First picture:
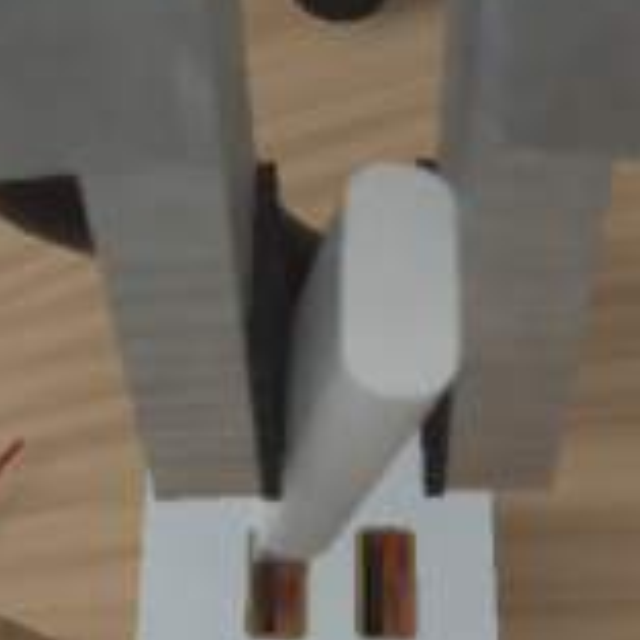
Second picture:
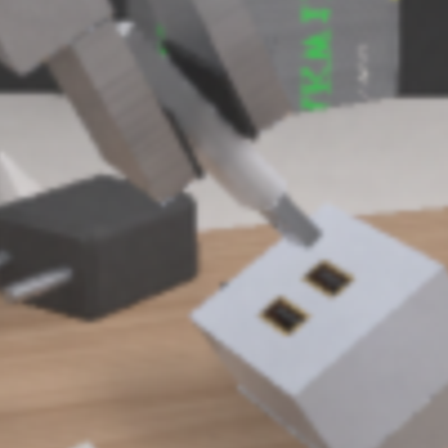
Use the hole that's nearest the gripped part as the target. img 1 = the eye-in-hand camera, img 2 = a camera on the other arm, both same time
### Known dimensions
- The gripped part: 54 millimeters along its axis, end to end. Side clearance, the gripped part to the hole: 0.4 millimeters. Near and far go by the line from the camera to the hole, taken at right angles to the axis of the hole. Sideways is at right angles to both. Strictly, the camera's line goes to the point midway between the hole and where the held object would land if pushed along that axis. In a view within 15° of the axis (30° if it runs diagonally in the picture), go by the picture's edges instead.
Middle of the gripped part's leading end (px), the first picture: (278, 506)
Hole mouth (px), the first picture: (277, 581)
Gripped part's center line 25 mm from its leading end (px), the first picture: (321, 423)
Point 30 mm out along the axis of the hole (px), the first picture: (279, 435)
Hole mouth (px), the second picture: (328, 278)
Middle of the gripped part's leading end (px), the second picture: (306, 238)
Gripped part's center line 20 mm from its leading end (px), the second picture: (236, 167)
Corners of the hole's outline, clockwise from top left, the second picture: (303, 277), (322, 261), (353, 280), (333, 296)
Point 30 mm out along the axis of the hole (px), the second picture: (255, 167)
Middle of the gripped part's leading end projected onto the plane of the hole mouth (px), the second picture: (334, 282)
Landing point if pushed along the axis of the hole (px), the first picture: (277, 560)
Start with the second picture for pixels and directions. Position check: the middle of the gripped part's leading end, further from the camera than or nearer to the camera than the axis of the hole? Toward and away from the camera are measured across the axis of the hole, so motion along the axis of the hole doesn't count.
Nearer
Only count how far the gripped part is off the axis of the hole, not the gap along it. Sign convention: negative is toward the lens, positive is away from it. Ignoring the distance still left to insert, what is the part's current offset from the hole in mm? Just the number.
-2.5
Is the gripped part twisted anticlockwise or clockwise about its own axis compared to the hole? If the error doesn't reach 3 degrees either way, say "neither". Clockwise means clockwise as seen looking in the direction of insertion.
neither
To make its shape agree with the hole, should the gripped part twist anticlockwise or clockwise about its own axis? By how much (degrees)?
1 degree clockwise
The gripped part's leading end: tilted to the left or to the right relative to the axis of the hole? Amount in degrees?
11 degrees right
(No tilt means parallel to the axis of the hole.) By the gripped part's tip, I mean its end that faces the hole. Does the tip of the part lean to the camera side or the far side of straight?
It leans to the camera side, by 10°.
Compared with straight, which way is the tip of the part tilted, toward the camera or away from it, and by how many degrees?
Toward the camera, 10°
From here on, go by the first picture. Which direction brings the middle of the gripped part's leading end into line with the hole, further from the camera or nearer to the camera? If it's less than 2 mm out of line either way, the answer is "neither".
Nearer
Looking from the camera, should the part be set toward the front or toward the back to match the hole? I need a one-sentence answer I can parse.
It should be set toward the front.
